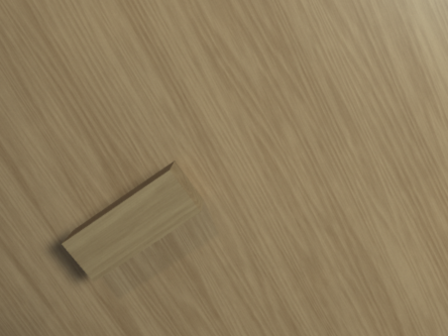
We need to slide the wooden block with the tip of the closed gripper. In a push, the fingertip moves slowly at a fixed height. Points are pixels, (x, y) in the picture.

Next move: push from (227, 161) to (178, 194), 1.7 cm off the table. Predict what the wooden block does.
It slides along with almost no turn.
